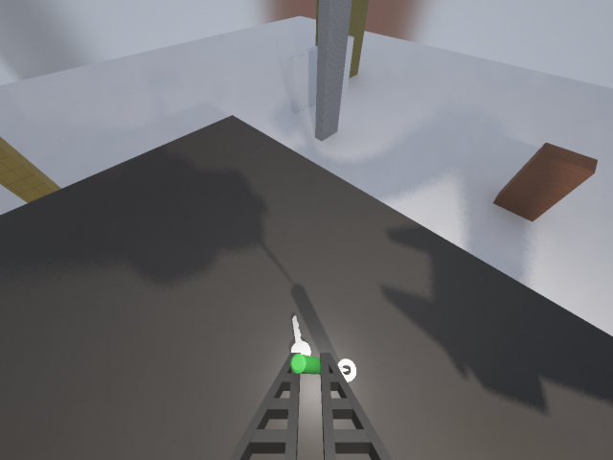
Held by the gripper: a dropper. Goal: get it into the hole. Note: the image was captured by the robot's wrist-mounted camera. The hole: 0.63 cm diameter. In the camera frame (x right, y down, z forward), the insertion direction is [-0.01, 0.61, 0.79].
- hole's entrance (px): (346, 369)
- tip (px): (347, 370)
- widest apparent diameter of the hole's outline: 11 px
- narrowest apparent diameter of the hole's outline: 9 px
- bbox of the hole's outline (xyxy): [342, 364, 351, 375]
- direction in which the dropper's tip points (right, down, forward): [0.37, 0.53, 0.77]
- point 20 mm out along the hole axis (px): (350, 366)
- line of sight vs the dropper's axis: 14°
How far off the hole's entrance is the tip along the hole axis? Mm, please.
Hard to tell from nearly end-on: about 0 to 12 mm. A look from the side would help.
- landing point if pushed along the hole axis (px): (346, 370)
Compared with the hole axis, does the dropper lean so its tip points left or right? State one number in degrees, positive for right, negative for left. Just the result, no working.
22
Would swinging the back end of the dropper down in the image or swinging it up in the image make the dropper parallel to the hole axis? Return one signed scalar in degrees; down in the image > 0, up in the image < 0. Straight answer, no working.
-3
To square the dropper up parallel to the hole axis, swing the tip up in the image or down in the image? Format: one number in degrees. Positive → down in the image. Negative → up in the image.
3
